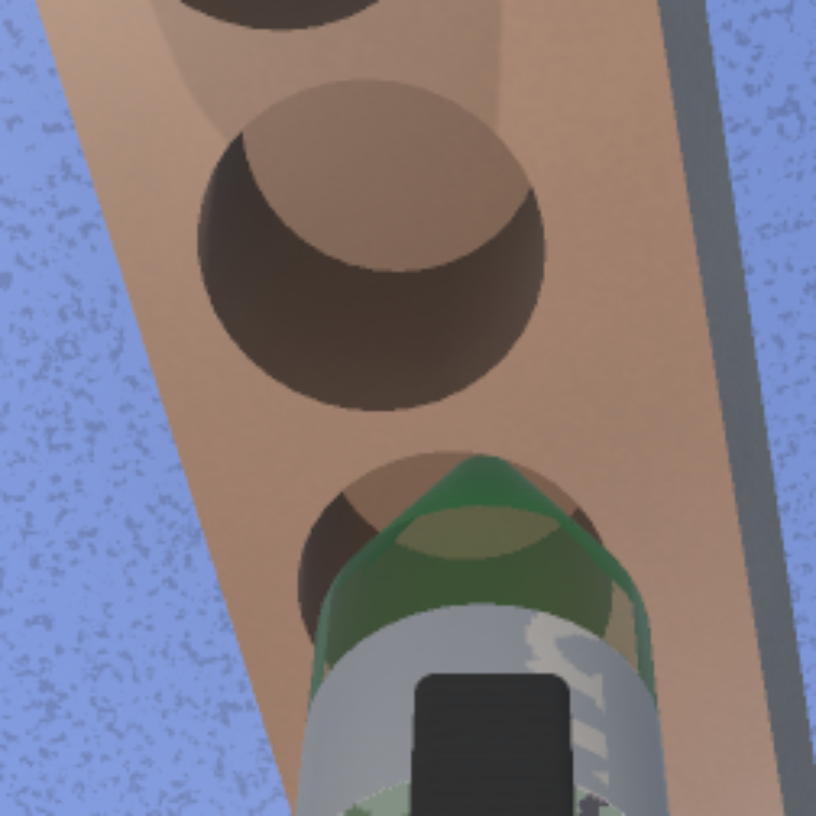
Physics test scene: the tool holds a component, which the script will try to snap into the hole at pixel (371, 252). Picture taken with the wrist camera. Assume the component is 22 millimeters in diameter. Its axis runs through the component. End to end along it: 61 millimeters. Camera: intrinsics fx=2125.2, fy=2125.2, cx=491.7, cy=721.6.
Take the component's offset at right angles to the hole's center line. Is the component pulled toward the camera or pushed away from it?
pushed
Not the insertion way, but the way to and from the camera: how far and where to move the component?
14.4 mm closer to the camera
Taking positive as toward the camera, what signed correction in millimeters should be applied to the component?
+14.4 mm
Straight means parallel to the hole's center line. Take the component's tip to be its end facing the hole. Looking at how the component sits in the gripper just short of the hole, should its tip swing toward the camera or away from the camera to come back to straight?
Its tip should swing 4° away from the camera.
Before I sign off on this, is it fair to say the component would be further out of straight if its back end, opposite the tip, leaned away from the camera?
Yes
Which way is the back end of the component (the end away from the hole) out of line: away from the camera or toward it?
Away from the camera
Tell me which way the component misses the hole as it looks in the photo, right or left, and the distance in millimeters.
Right, 9.8 millimeters
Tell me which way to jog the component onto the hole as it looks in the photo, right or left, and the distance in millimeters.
Left, 9.8 millimeters
